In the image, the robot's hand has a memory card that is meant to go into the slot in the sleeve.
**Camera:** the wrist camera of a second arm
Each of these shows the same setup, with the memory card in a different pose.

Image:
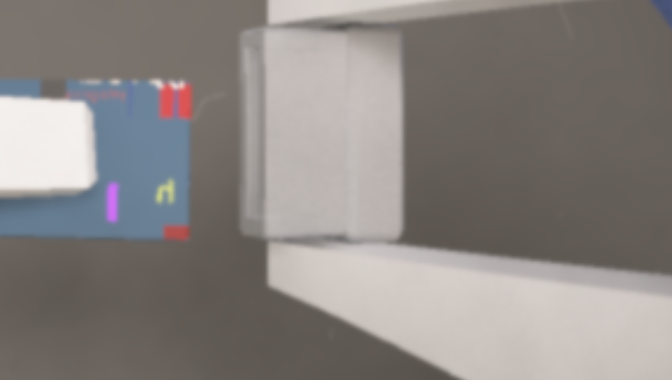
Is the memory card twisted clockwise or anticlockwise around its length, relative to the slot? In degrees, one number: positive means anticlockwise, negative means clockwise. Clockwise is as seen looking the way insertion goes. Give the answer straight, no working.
14.5
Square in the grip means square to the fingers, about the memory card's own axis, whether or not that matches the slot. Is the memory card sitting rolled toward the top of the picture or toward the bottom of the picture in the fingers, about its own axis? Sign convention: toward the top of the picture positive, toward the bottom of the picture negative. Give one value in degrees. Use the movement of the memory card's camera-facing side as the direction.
2.3
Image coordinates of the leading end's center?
(189, 160)
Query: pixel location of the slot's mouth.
(252, 132)
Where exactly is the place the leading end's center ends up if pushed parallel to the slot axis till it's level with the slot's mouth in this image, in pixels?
(252, 160)

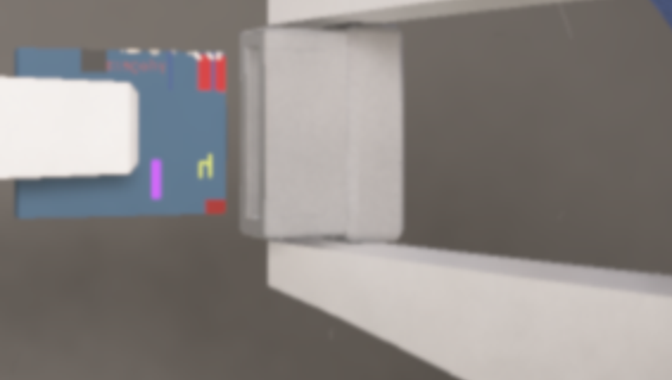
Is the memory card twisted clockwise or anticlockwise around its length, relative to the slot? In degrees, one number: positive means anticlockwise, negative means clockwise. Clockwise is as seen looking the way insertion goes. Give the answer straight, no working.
0.0
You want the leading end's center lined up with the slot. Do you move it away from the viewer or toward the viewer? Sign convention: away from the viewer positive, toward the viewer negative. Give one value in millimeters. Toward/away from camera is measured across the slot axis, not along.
0
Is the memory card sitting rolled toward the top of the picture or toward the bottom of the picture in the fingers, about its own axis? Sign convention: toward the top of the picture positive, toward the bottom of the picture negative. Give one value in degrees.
0.0
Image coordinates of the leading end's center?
(223, 132)
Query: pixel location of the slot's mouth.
(252, 132)
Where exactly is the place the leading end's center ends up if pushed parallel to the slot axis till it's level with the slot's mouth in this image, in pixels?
(252, 132)

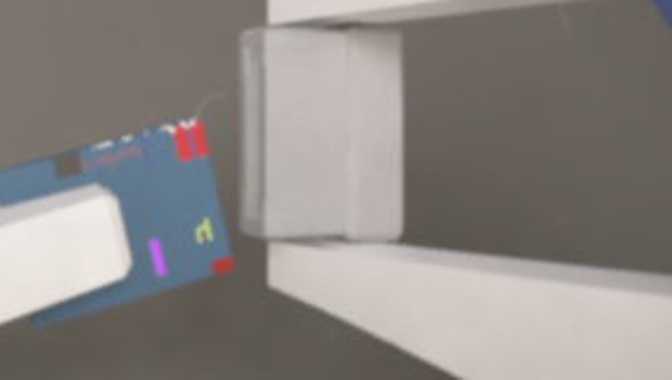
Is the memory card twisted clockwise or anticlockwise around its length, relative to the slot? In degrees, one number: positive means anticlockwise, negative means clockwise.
-5.5
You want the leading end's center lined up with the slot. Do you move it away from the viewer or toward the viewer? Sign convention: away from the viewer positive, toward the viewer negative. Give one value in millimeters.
-1
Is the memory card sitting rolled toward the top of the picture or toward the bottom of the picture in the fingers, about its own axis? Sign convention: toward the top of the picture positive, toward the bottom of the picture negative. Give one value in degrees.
4.1
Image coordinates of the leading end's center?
(215, 192)
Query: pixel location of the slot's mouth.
(252, 132)
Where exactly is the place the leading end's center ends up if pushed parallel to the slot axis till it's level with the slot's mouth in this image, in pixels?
(251, 192)

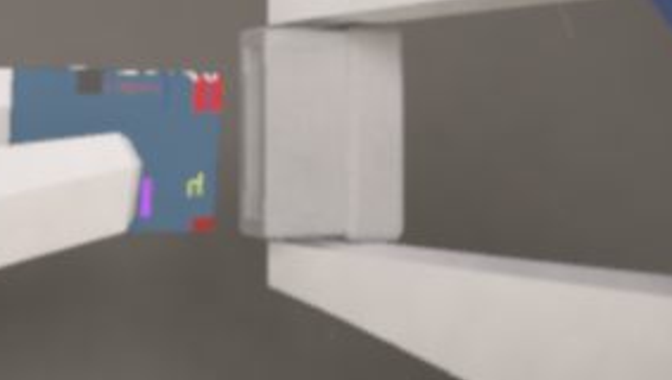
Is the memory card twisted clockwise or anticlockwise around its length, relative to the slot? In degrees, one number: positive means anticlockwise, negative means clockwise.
-8.6
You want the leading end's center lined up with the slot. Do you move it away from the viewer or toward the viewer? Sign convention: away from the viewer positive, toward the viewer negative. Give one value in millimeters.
-2
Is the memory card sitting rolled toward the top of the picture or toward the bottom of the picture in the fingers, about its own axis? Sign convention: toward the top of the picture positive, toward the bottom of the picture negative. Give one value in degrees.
30.1
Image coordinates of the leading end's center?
(215, 151)
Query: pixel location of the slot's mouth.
(252, 132)
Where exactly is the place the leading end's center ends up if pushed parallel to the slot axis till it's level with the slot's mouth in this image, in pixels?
(247, 151)

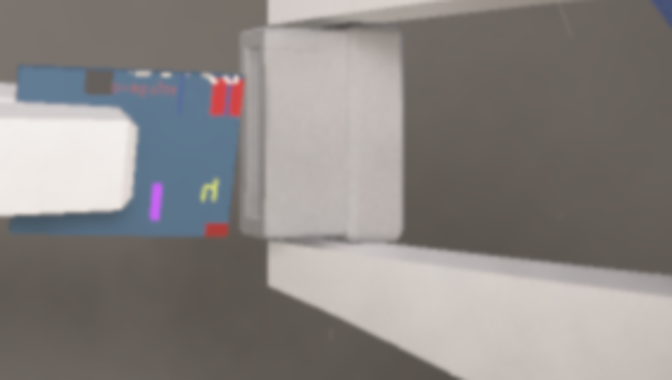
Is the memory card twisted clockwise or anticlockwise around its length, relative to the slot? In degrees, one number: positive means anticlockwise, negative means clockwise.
-15.7
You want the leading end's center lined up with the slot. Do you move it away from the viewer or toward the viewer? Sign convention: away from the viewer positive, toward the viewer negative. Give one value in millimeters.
6
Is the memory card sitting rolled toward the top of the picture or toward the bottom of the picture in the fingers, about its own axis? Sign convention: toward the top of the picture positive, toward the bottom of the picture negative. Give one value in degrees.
0.0
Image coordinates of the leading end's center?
(234, 156)
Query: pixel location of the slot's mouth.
(252, 132)
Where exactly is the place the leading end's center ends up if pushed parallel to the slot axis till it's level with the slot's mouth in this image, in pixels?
(271, 155)

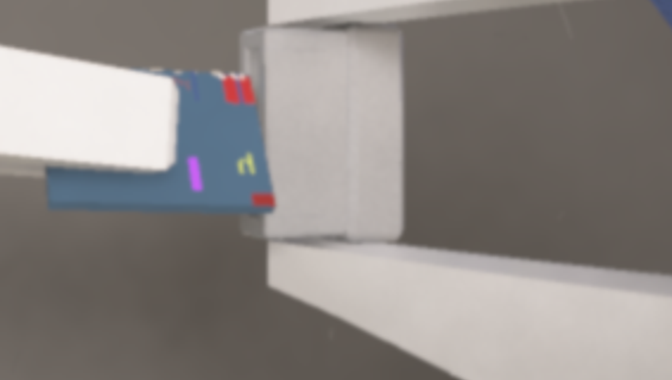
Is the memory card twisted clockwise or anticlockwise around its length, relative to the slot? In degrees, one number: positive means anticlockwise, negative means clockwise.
37.0
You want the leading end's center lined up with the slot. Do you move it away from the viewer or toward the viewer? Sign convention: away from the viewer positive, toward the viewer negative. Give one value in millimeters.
6
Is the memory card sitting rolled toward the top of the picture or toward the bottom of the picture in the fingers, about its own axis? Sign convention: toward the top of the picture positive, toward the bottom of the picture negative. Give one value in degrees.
30.4
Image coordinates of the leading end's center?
(261, 141)
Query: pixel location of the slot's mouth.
(252, 132)
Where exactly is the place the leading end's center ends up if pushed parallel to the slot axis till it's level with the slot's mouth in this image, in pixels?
(270, 141)

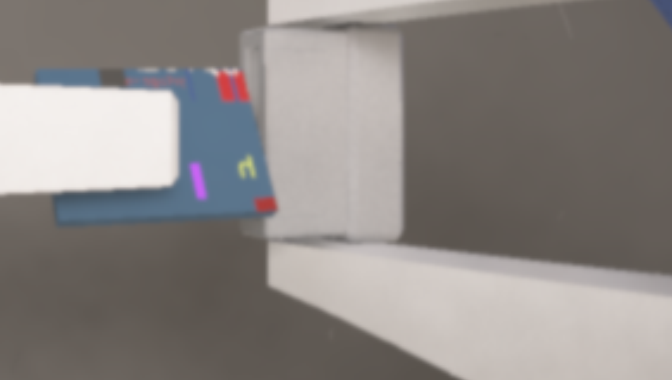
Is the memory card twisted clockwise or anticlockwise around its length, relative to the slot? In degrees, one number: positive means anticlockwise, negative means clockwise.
30.5
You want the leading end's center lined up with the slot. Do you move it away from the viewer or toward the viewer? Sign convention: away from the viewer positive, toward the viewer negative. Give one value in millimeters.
5
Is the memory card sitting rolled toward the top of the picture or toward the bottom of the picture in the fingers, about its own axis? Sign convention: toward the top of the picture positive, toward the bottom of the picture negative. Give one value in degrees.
30.6
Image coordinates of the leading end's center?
(258, 140)
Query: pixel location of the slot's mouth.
(252, 132)
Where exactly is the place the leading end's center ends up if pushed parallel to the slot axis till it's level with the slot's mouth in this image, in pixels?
(268, 140)

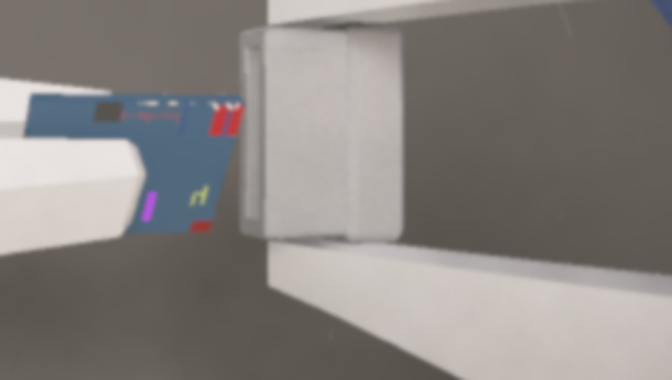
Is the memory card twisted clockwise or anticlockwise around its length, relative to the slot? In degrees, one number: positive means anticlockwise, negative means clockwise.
-34.3
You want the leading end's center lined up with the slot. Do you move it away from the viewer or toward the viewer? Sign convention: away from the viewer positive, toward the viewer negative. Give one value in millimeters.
-2
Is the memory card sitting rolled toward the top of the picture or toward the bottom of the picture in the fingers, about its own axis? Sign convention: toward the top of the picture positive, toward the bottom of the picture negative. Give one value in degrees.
8.0
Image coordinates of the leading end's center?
(225, 165)
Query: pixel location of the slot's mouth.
(252, 132)
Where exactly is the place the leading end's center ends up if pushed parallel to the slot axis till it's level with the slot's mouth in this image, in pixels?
(248, 165)
